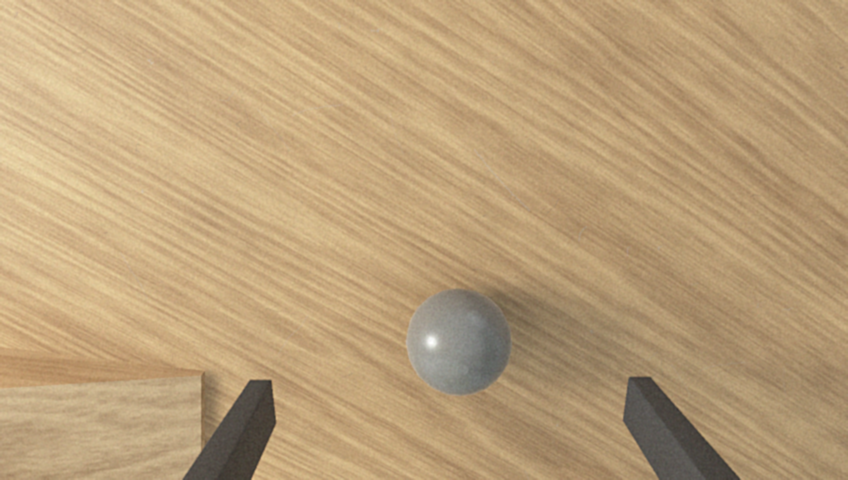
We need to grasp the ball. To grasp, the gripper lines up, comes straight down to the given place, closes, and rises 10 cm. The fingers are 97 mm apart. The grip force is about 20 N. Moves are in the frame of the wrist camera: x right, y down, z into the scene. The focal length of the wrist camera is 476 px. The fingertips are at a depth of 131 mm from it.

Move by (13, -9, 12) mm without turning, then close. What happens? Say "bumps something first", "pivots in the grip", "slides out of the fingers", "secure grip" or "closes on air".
secure grip

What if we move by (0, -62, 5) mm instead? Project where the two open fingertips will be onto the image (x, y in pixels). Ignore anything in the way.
(279, 179) and (618, 177)

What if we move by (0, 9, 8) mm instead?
(282, 422) and (614, 420)

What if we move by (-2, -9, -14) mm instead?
(246, 385) and (639, 382)

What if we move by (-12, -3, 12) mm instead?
(246, 377) and (569, 375)
